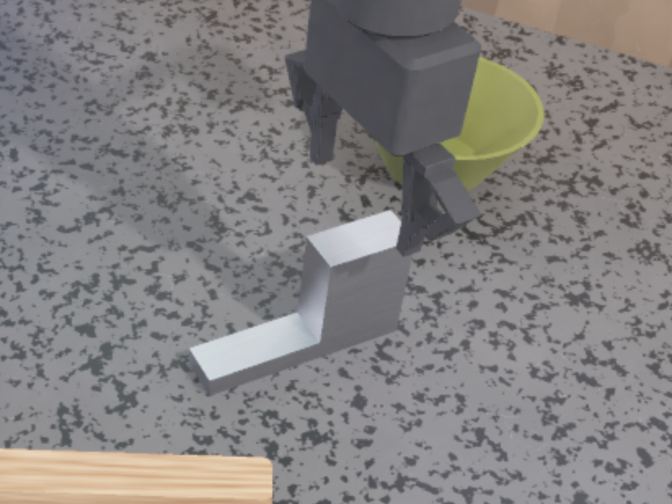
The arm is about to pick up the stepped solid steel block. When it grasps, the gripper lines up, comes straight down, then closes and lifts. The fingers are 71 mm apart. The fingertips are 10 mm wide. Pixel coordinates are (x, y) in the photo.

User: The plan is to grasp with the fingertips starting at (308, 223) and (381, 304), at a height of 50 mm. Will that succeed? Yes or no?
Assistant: Yes
